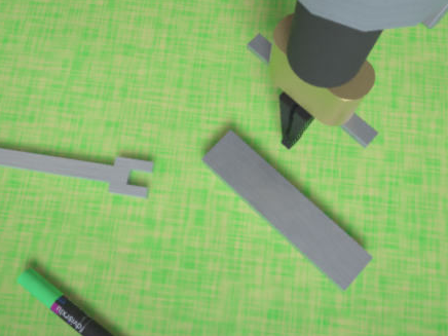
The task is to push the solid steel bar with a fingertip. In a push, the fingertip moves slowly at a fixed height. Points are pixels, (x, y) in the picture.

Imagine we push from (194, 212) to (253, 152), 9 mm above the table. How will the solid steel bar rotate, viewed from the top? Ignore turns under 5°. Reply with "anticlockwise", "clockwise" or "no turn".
clockwise
